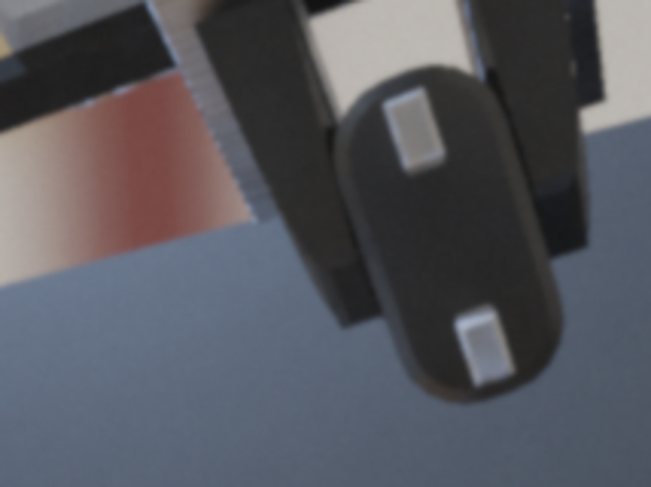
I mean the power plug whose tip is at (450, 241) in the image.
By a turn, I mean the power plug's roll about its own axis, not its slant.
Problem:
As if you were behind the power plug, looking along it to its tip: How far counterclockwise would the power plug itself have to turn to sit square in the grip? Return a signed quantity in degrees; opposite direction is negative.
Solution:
2
